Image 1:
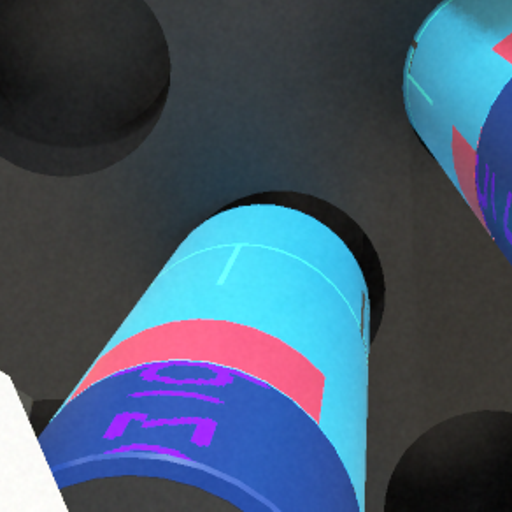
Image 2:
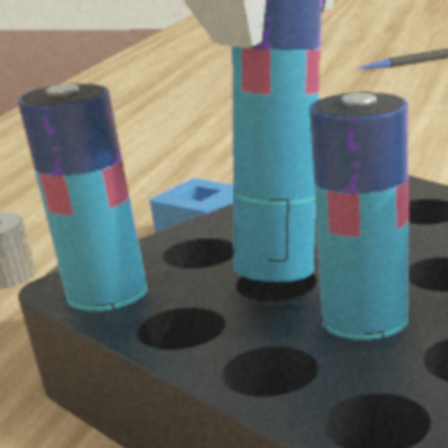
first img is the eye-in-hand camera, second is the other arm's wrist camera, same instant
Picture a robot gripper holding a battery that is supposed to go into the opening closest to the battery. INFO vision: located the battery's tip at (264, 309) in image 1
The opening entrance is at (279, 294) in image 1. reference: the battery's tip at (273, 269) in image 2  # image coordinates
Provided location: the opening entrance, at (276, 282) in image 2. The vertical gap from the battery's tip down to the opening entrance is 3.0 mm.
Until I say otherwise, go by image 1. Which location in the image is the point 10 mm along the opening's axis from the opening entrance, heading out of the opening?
(284, 330)

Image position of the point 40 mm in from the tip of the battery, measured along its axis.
(215, 451)

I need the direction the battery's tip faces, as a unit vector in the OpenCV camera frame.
[0.12, -0.01, 0.99]

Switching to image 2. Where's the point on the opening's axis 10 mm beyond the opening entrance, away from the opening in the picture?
(272, 247)

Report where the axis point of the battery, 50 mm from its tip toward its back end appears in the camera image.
(276, 65)

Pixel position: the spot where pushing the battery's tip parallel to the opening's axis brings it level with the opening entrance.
(274, 280)

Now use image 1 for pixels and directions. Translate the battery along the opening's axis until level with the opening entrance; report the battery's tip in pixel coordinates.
(263, 298)

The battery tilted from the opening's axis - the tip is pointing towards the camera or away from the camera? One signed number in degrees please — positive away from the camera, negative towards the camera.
7

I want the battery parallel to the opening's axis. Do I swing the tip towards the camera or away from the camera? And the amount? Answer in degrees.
towards, 7 deg

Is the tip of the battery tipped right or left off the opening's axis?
right

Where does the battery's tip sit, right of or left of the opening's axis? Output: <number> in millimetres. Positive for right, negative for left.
-1.7

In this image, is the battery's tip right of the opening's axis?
no

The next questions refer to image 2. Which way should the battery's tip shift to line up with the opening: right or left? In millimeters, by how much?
right, 0.4 mm
